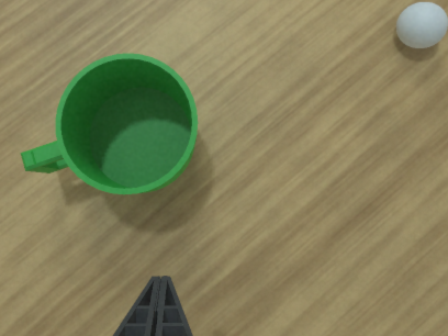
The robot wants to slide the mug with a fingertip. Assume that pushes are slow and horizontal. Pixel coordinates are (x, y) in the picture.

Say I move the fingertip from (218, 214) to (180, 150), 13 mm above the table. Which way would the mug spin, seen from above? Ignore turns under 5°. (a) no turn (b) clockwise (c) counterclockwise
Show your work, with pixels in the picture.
In the picture, it goes mostly up.
The center of mass is at (128, 134). Projected to the push's height, it's at (131, 138).
The push's line passes right of the center of mass.
Pushing up, right of the center of mass, turns it counterclockwise.
Answer: c
